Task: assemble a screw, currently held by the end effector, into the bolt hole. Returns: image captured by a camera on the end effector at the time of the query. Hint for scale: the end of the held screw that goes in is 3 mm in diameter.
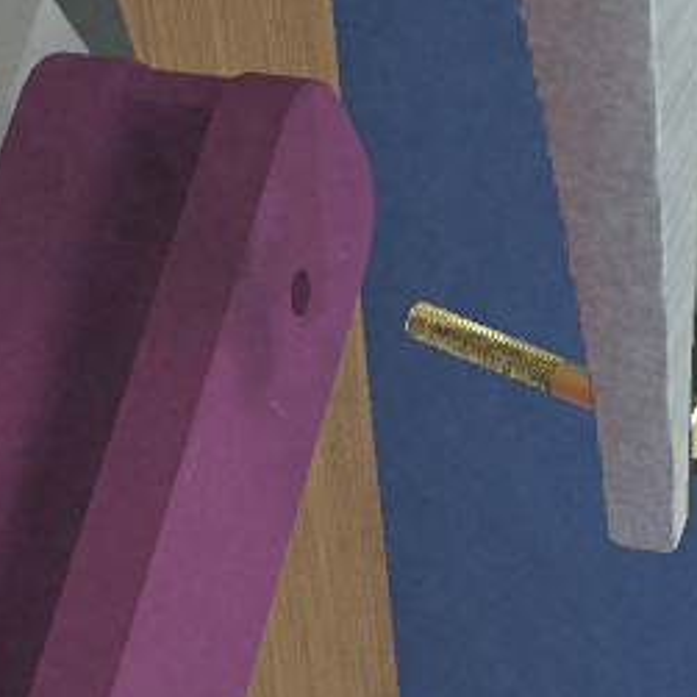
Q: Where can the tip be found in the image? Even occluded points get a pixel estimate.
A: (416, 318)
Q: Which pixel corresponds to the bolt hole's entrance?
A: (300, 292)
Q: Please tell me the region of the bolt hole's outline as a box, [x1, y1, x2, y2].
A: [290, 268, 310, 316]
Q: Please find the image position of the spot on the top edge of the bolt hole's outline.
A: (302, 268)
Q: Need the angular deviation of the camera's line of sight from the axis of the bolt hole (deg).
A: 67°
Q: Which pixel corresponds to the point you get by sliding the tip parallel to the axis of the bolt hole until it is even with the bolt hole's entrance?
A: (302, 303)
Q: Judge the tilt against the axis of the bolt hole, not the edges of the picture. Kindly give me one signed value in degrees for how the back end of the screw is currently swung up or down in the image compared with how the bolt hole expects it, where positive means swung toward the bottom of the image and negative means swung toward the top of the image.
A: +13°
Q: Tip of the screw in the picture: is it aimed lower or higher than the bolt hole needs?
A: higher
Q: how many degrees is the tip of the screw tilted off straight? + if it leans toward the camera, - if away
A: -12°
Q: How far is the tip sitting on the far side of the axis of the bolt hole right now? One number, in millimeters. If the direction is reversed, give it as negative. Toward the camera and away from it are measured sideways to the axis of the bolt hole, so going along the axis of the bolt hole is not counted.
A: 0.5
